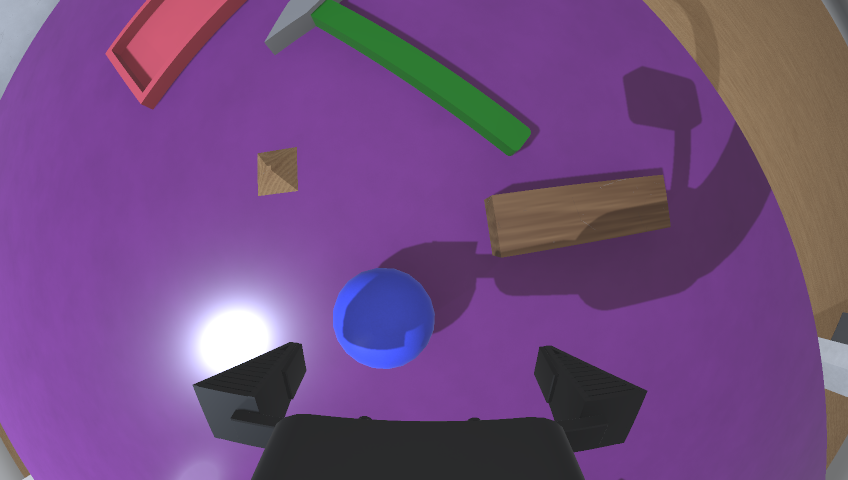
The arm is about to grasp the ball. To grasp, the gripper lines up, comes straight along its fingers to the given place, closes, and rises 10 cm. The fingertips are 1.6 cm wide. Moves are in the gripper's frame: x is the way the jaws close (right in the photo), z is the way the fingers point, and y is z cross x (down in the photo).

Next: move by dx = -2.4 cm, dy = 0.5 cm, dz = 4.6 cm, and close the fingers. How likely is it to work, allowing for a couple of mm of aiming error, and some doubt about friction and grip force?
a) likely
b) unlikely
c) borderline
a
